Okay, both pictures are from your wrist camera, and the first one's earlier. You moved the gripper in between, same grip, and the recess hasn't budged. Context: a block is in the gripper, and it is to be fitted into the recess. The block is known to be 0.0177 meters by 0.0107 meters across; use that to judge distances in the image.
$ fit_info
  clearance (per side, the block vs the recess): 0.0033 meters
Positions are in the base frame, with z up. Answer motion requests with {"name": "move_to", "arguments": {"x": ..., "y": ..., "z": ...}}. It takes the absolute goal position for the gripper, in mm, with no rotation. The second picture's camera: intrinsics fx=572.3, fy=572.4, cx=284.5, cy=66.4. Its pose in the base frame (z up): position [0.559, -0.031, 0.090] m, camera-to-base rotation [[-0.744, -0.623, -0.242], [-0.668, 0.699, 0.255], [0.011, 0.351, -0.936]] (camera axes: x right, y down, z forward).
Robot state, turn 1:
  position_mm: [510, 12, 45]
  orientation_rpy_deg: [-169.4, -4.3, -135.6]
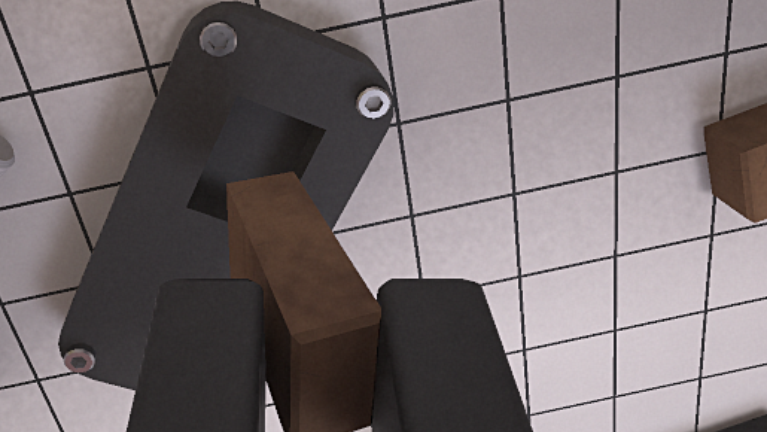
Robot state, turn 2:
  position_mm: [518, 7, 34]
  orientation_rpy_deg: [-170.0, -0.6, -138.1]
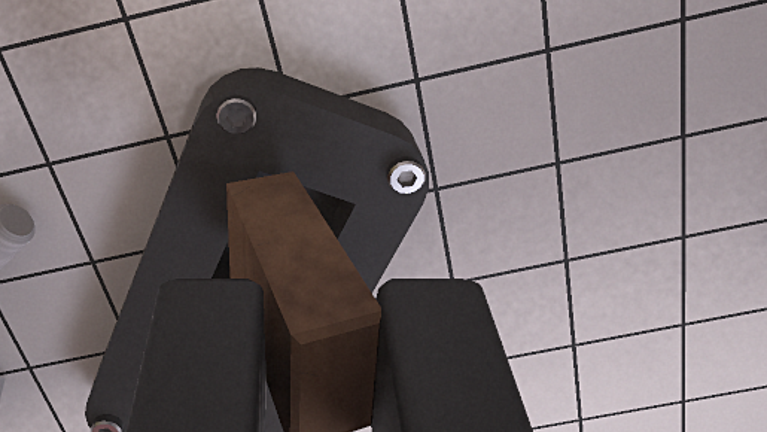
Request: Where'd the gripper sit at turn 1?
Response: [510, 12, 45]
